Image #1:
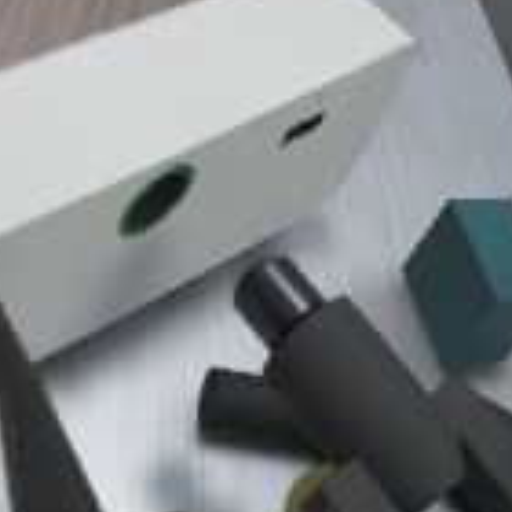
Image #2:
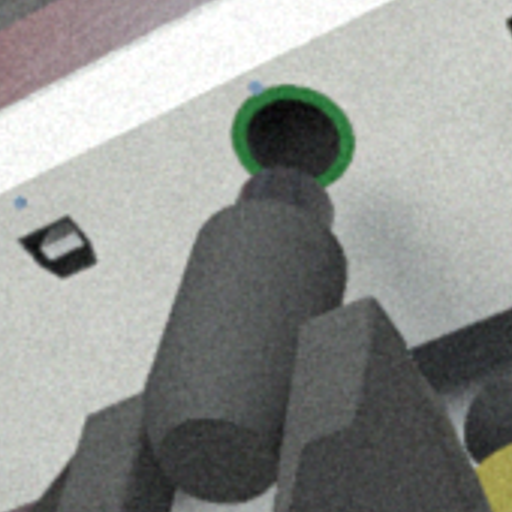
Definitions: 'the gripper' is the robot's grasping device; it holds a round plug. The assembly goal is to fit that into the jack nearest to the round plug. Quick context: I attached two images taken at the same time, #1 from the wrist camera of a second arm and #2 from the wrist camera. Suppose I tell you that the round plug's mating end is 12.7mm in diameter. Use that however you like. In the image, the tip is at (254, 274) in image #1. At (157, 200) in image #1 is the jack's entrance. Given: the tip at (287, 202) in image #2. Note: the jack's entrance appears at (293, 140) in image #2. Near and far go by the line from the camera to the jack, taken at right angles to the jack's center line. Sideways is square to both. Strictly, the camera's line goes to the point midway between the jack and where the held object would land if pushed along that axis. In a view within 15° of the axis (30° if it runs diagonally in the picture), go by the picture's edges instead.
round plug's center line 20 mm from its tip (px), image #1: (328, 363)
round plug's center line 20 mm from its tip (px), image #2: (262, 295)
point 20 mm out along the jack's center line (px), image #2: (277, 219)
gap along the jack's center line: 22.0 mm
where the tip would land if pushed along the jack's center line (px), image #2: (304, 116)
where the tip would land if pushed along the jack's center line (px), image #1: (175, 184)

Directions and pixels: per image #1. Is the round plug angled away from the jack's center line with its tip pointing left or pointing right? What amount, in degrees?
1° right

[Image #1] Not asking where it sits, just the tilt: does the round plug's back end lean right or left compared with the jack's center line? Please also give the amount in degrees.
1° left

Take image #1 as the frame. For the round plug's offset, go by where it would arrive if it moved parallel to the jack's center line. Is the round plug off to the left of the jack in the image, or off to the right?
It's off to the right.

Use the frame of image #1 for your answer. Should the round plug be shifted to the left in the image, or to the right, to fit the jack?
It should be shifted to the left.

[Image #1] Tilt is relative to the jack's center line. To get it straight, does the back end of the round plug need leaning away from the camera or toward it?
Away from the camera
